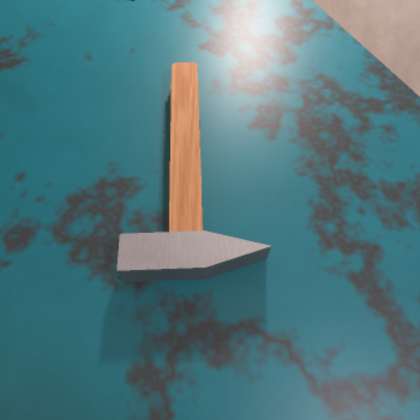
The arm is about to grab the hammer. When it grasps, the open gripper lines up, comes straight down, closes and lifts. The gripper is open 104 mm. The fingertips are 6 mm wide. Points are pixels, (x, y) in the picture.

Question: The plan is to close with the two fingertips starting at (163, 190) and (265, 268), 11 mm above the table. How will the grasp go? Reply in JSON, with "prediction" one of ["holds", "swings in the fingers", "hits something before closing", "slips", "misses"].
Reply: {"prediction": "slips"}
